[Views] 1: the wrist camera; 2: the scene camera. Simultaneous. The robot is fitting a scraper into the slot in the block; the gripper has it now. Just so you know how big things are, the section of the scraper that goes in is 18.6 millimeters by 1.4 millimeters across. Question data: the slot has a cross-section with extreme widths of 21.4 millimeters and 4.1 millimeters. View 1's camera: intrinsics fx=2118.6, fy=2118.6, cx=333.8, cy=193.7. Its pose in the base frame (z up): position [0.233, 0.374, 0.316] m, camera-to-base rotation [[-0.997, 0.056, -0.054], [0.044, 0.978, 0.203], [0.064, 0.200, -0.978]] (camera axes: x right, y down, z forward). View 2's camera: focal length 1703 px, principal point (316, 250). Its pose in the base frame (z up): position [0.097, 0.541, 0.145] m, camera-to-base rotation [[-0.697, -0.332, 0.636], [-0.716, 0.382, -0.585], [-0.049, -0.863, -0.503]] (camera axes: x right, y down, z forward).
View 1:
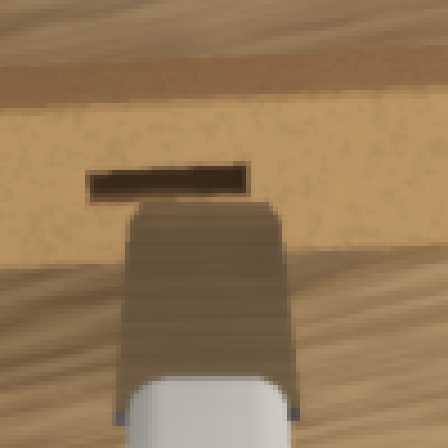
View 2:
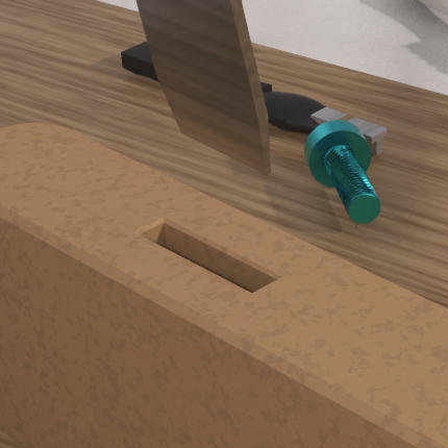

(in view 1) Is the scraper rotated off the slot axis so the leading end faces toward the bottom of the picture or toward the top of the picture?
up

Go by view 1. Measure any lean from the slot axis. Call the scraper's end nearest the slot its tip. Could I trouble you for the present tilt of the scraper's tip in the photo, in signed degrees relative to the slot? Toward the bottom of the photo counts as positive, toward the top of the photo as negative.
-10°

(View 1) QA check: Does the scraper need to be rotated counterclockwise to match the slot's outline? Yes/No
Yes

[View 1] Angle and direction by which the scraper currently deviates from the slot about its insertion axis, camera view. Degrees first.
2° clockwise
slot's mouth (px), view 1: (166, 184)
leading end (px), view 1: (204, 204)
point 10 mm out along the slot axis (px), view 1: (165, 199)
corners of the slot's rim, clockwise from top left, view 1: (84, 173), (246, 164), (248, 195), (86, 203)
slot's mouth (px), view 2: (206, 253)
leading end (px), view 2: (224, 152)
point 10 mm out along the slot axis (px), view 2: (199, 181)
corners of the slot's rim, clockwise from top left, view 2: (138, 231), (163, 219), (277, 276), (252, 290)
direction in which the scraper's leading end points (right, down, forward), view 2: [0.18, 0.79, 0.59]
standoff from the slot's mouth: 15 mm
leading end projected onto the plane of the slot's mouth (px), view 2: (234, 266)
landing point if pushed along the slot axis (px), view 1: (203, 180)
